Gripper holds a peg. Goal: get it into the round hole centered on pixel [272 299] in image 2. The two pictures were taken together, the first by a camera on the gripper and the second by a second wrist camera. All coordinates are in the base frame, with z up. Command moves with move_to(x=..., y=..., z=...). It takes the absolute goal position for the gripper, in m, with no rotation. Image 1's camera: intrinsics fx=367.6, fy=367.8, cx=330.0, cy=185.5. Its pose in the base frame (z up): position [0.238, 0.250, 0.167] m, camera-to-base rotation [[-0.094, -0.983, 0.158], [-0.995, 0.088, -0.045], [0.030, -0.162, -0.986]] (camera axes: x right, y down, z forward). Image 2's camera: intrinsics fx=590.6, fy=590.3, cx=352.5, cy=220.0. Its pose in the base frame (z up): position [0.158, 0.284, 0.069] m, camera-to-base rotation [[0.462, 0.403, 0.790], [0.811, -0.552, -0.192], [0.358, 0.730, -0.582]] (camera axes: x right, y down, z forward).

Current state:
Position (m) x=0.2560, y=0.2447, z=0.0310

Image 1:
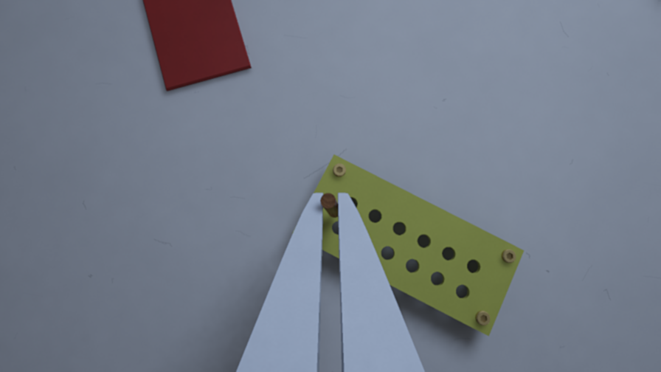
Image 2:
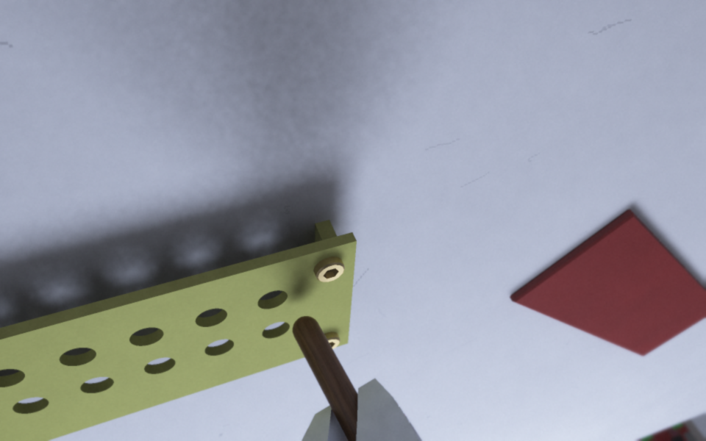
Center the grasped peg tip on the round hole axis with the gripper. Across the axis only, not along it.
move_to(x=0.2495, y=0.2436, z=0.0310)
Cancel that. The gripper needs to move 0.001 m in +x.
move_to(x=0.2570, y=0.2447, z=0.0310)
